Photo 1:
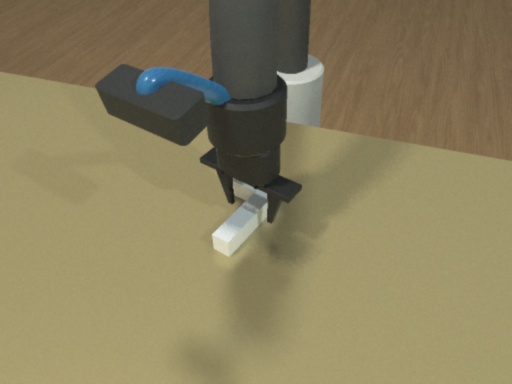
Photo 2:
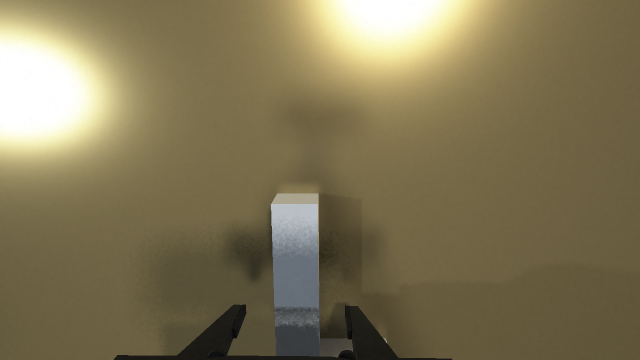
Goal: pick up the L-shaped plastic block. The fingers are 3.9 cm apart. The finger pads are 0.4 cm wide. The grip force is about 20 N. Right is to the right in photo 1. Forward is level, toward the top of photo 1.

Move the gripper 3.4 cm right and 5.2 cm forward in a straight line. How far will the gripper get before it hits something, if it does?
About 2.1 cm
